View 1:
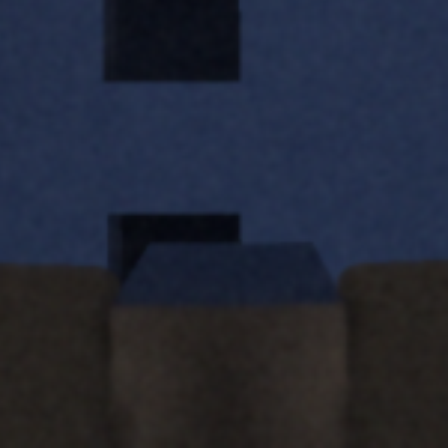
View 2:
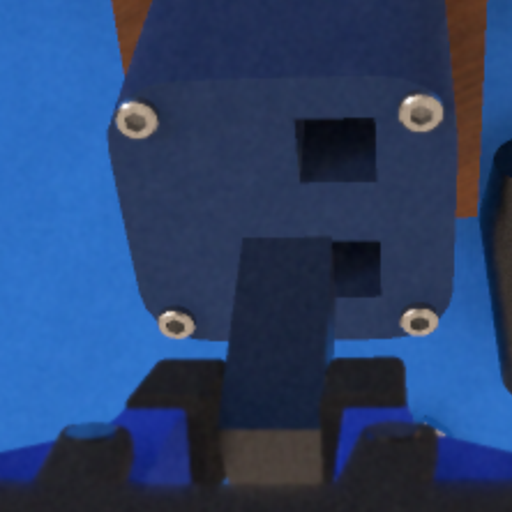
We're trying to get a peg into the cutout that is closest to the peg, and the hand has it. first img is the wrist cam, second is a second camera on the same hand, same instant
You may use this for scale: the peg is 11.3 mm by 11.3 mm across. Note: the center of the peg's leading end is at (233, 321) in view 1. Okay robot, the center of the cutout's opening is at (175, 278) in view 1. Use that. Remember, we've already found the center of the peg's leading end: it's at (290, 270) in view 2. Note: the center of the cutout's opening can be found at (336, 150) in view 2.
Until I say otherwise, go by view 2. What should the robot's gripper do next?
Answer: Move the peg 5.1 mm right and 0.7 mm toward the camera. Then guide it straight in.

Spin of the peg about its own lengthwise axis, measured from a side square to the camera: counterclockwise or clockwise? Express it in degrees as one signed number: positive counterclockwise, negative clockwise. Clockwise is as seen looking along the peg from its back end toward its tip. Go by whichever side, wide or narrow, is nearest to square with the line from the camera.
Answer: 8
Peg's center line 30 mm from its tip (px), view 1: (231, 412)
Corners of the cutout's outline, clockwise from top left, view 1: (107, 213), (240, 213), (243, 342), (110, 342)
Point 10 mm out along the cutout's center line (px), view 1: (169, 293)
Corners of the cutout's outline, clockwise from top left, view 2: (294, 119), (375, 117), (376, 181), (299, 182)
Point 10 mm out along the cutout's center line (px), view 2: (334, 193)
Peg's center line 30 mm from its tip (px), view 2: (275, 454)
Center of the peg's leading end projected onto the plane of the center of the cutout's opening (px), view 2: (301, 152)
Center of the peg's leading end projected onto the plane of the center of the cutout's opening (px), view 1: (234, 277)

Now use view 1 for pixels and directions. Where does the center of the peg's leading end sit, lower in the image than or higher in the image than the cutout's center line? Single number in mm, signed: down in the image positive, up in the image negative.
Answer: -0.2
